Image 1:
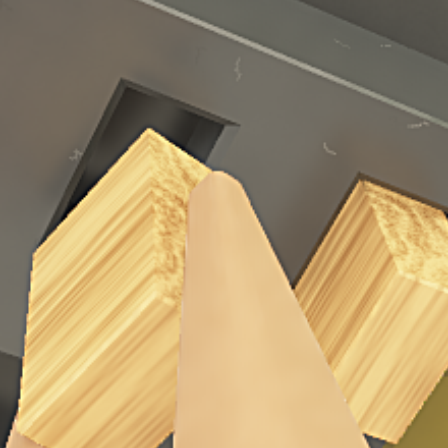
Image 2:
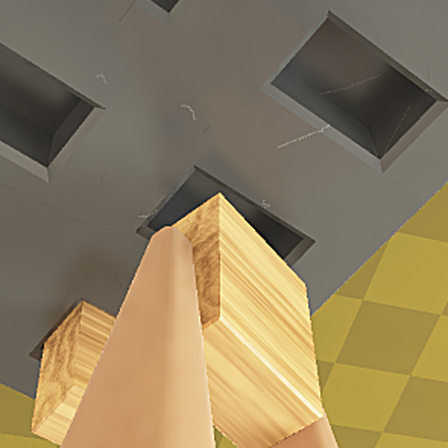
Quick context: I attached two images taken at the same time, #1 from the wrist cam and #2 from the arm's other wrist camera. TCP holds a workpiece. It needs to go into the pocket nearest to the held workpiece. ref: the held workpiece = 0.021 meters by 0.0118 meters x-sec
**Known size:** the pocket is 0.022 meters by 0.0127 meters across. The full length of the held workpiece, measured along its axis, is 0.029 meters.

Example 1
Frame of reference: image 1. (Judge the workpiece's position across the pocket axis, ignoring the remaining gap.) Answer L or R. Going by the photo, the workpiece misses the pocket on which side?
L
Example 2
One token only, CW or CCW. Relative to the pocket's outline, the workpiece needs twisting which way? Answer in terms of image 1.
CCW
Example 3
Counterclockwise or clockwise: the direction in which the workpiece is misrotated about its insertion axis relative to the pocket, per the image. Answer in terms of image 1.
clockwise
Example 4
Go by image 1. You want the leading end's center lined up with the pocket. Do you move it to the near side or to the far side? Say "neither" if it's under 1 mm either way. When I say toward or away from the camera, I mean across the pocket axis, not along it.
neither
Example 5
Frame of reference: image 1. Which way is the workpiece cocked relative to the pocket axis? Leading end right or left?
Right
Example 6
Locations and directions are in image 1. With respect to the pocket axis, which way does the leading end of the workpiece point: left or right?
Right
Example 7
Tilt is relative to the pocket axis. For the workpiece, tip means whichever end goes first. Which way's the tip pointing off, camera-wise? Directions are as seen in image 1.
Toward the camera.
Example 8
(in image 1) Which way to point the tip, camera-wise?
Away from the camera.
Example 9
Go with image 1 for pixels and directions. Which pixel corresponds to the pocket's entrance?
[137, 187]
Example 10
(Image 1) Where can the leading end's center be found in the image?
[131, 217]
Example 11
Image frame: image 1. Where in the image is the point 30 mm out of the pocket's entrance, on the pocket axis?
[152, 339]
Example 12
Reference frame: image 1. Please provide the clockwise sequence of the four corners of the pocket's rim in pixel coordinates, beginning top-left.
[126, 90], [226, 130], [147, 277], [50, 243]
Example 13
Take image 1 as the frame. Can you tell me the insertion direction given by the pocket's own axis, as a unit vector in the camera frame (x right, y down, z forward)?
[-0.07, -0.43, 0.90]
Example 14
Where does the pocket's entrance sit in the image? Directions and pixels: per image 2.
[226, 236]
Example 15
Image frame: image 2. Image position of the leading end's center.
[232, 259]
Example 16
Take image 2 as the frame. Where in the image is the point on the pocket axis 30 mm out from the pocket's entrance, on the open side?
[239, 368]
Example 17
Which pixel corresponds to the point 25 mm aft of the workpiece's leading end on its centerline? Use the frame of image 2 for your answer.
[235, 368]
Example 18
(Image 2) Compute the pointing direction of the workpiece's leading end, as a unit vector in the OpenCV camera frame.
[-0.03, -0.48, 0.87]
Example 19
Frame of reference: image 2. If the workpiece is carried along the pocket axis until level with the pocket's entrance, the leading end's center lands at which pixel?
[229, 231]
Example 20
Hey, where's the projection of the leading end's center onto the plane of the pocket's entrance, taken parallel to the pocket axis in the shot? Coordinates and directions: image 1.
[128, 185]
